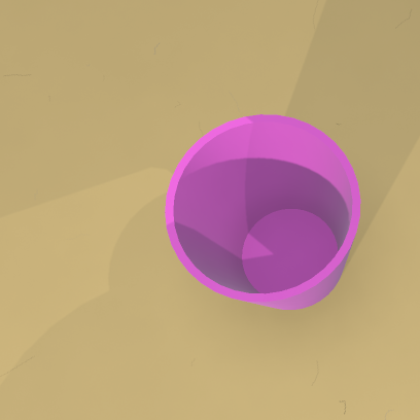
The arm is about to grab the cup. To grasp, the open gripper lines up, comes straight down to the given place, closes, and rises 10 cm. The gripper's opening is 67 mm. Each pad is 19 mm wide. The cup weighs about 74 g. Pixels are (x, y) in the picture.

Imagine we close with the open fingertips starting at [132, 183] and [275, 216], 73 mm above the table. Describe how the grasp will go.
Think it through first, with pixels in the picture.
Way in: clear.
The fingers overlap it by 22 mm from their tips.
Width at the pads: 6 mm
Once gripped, the pads press on it about 10° from head-on.
Weight: about 74 g
Center of mass: [279, 235], 38 mm horizontally from the middle of where it's gripped
The pads can hold that.
Answer: It's held firmly, and lifts cleanly.
